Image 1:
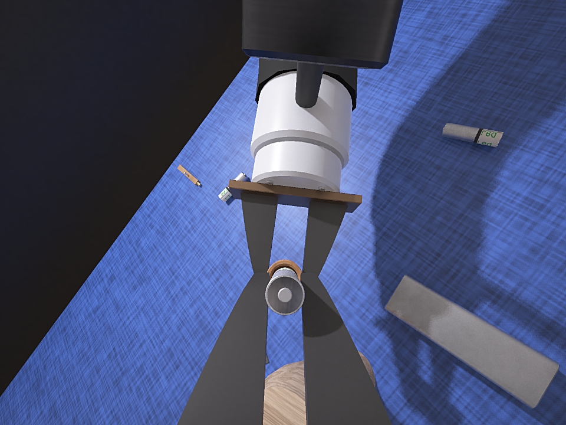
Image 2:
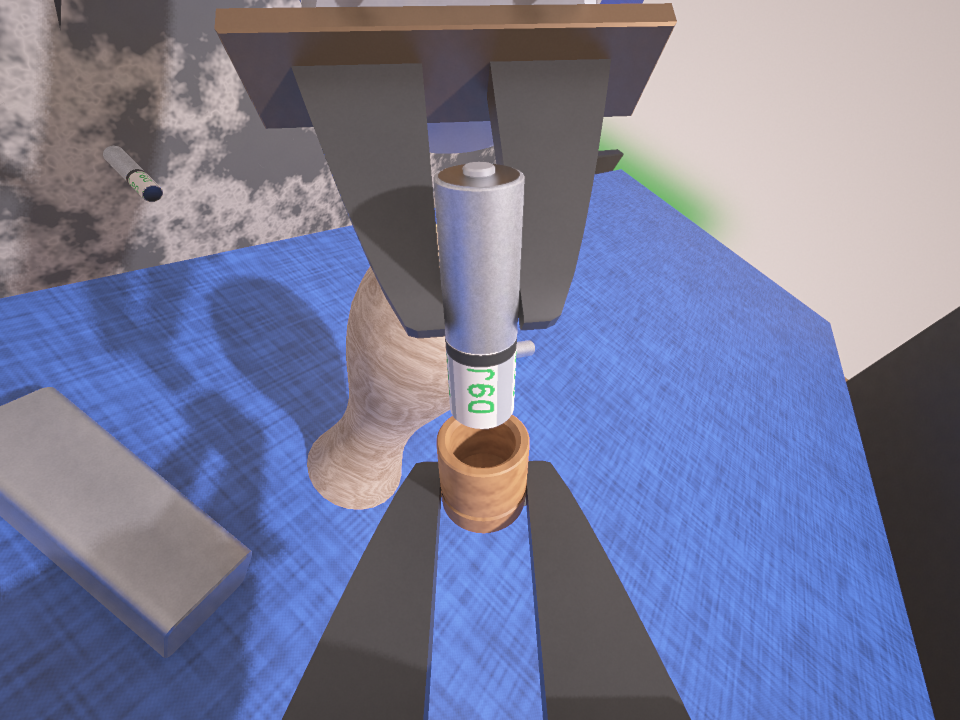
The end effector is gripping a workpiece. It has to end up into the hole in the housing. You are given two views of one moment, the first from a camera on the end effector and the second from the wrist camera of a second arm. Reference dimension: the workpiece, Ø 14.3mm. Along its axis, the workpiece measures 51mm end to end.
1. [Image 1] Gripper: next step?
It's lined up and straight, so guide it straight in.
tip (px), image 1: (284, 281)
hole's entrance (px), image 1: (284, 279)
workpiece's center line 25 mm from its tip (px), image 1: (284, 286)
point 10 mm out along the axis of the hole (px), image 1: (284, 281)
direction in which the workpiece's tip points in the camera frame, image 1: [0.01, 0.16, 0.99]
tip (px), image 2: (481, 406)
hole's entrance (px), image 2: (482, 438)
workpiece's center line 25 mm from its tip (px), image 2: (480, 311)
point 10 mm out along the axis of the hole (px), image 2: (482, 407)
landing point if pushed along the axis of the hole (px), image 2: (482, 438)
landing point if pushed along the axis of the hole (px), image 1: (284, 279)
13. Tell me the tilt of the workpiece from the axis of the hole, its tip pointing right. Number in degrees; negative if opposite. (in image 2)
0
